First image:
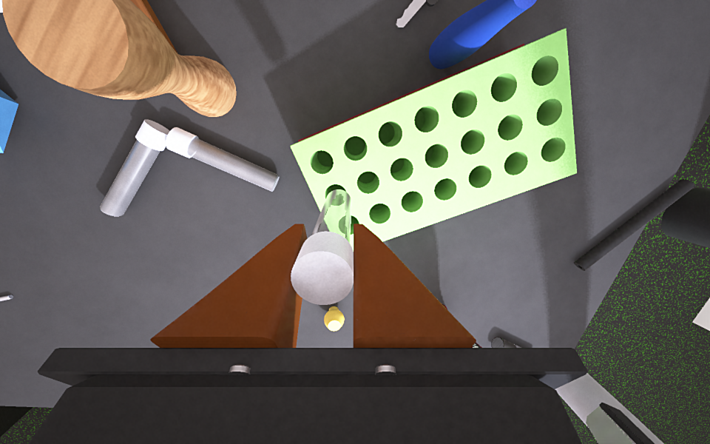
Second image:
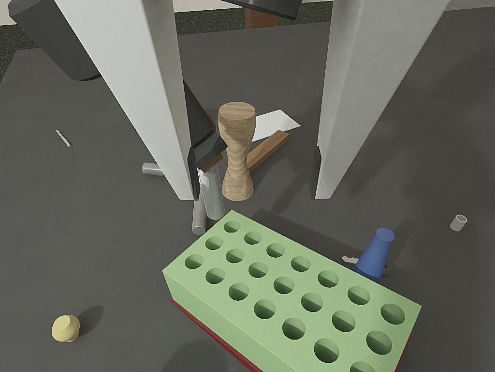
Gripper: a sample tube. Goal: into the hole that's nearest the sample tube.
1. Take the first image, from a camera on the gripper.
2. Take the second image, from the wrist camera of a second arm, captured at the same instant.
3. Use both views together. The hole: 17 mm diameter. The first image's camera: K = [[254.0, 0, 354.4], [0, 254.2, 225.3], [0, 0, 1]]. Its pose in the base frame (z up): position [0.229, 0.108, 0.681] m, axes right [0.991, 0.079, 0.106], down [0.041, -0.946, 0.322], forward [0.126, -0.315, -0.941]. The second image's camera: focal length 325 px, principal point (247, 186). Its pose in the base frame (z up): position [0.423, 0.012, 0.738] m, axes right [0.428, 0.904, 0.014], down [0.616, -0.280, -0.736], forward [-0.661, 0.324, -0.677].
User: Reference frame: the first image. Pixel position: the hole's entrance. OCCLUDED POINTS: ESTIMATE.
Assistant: (335, 195)
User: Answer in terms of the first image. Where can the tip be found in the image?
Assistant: (338, 201)
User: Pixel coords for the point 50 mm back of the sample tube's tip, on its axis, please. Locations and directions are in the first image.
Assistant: (332, 233)
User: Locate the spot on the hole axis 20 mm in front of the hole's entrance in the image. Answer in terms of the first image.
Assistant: (333, 202)
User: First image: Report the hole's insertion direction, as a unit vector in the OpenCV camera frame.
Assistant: [0.00, -0.36, 0.93]
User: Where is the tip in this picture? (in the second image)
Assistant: (216, 213)
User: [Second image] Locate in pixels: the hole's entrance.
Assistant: (214, 243)
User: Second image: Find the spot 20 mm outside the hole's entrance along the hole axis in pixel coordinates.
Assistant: (210, 228)
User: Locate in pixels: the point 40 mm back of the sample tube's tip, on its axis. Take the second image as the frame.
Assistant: (209, 177)
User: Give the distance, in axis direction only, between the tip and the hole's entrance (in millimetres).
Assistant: 38.5 mm
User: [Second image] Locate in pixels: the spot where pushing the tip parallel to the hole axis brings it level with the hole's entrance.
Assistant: (221, 243)
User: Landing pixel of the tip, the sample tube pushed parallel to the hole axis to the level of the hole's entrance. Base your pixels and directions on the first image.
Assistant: (341, 187)
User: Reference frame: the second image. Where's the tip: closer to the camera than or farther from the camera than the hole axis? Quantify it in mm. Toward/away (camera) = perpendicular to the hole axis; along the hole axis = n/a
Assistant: Closer, 2.7 mm
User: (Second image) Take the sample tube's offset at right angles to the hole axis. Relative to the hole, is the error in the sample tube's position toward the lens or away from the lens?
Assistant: Toward the lens
